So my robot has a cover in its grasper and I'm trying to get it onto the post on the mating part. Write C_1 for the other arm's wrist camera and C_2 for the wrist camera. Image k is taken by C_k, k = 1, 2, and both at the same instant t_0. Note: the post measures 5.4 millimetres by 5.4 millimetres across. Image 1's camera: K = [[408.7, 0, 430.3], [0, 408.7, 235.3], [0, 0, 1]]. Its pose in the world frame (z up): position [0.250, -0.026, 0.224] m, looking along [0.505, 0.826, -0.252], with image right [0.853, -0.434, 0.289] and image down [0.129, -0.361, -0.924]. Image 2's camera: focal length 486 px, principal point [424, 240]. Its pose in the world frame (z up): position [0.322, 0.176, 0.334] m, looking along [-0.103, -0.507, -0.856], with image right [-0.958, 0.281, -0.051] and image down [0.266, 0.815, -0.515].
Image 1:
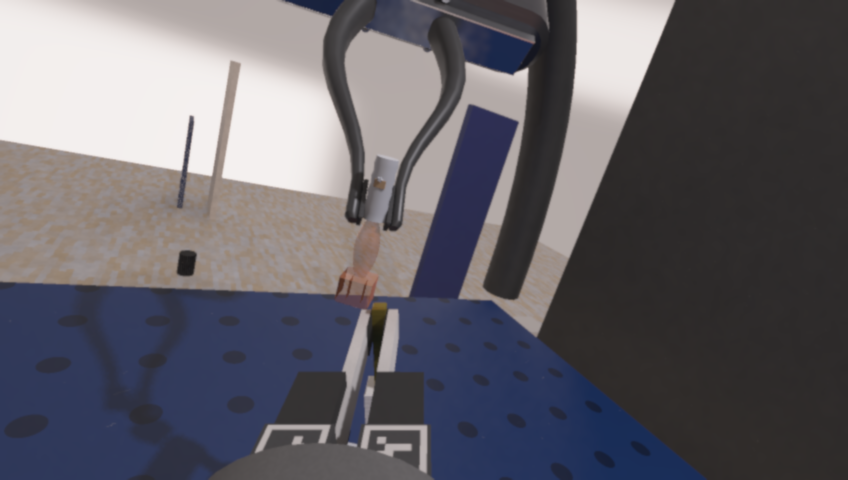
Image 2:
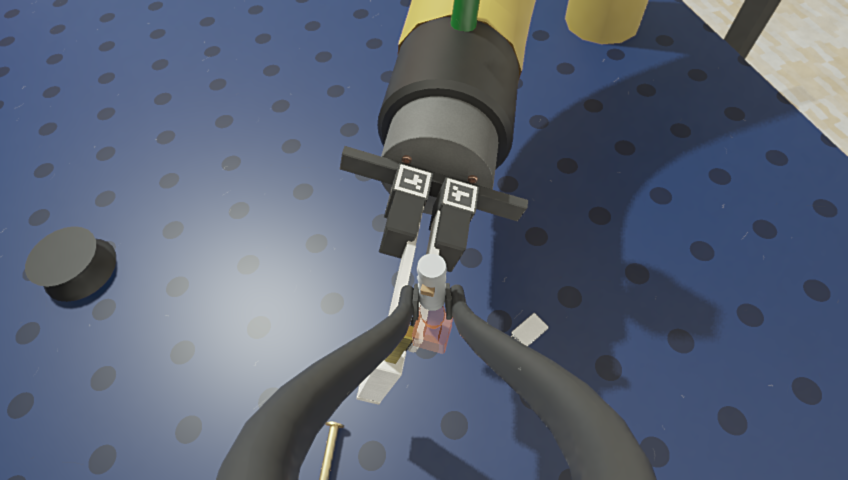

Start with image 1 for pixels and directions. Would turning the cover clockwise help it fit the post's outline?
No.
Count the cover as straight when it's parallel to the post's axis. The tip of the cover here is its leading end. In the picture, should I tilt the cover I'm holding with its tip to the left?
No
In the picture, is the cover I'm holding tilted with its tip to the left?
Yes
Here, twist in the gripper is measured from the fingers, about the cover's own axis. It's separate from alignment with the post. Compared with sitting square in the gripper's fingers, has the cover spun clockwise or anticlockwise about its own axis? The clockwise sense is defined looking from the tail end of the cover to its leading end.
Clockwise
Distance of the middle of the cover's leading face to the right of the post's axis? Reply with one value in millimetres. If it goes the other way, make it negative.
-9.6
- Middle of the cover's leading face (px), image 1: [354, 299]
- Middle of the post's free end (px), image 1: [379, 304]
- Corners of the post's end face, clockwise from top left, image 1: [374, 302], [385, 302], [384, 307], [373, 307]
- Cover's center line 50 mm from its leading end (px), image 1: [383, 176]
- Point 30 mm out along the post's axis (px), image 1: [376, 231]
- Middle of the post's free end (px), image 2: [407, 331]
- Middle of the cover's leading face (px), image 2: [432, 334]
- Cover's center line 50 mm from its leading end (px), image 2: [431, 276]
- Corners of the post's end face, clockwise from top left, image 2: [403, 324], [413, 327], [411, 337], [401, 334]
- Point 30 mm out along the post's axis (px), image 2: [425, 302]
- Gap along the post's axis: 2.4 mm
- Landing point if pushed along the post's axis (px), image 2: [431, 336]
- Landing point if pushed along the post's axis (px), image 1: [354, 304]
